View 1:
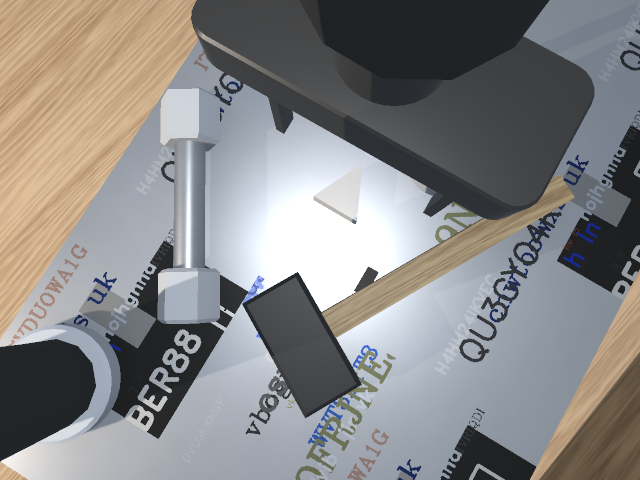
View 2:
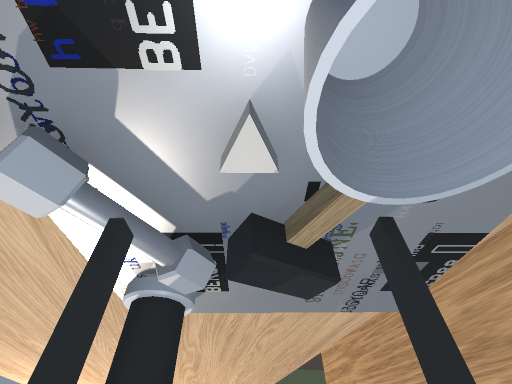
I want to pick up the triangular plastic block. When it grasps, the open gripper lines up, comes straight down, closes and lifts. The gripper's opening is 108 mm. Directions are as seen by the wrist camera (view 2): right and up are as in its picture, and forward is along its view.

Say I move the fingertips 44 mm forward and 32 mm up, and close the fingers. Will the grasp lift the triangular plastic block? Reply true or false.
false
